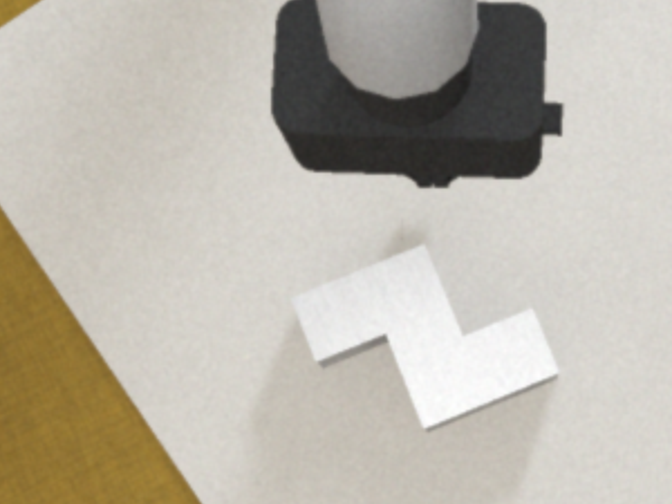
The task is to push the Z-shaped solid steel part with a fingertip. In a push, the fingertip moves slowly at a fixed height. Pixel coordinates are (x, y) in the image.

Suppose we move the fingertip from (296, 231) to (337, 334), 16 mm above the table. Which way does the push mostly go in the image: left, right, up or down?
down

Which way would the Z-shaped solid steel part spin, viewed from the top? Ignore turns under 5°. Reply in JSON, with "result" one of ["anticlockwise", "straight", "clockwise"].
{"result": "anticlockwise"}
